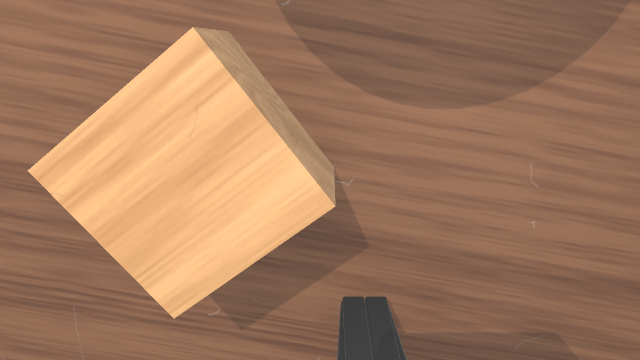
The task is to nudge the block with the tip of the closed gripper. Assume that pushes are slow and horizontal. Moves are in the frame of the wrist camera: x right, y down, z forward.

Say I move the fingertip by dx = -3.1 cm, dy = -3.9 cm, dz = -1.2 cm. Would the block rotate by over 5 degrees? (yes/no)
no

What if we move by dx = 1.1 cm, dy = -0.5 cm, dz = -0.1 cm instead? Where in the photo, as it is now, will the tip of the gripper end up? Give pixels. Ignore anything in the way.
(403, 318)

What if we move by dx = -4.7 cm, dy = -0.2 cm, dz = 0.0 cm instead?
(201, 326)
